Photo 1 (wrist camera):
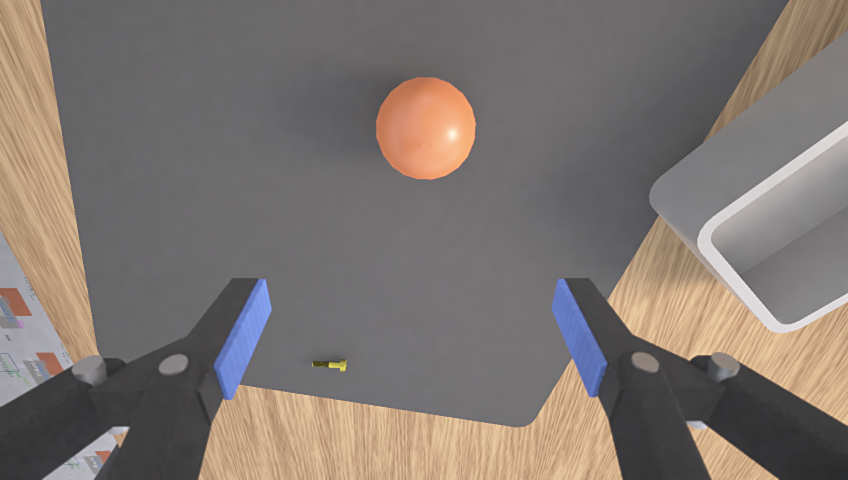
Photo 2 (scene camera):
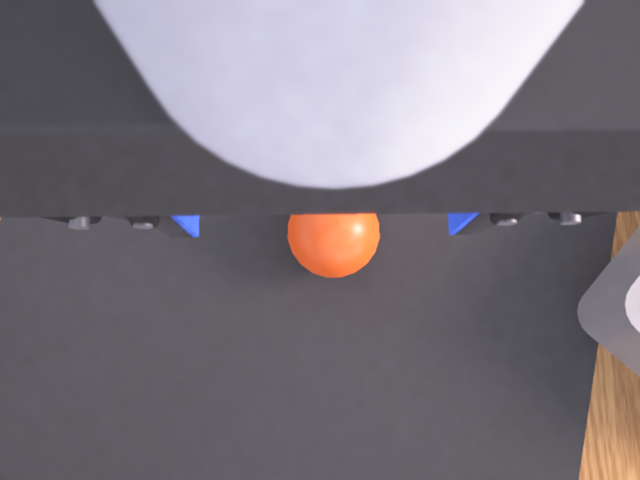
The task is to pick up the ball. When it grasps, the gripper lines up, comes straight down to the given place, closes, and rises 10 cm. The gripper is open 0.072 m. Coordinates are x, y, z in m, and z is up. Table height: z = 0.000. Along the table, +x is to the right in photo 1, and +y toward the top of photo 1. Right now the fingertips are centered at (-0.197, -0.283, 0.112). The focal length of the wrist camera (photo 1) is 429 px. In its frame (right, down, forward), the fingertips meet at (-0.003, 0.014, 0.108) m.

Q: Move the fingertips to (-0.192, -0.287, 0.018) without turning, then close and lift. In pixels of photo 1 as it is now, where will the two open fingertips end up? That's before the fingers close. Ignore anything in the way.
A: (342, 169) and (503, 170)

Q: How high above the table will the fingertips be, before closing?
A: 0.018 m

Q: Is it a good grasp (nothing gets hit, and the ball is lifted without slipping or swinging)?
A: No.

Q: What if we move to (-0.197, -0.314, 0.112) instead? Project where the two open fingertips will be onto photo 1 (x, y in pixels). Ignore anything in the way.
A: (289, 380) and (537, 378)

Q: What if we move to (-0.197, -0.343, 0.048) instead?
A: (334, 311) and (494, 311)

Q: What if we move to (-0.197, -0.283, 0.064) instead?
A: (309, 208) and (515, 208)

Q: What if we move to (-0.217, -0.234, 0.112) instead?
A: (114, 91) and (489, 95)

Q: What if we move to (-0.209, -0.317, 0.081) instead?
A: (276, 314) and (479, 314)

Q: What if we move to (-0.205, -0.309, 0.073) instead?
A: (289, 285) and (488, 285)

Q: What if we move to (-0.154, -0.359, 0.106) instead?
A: (435, 449) and (634, 447)
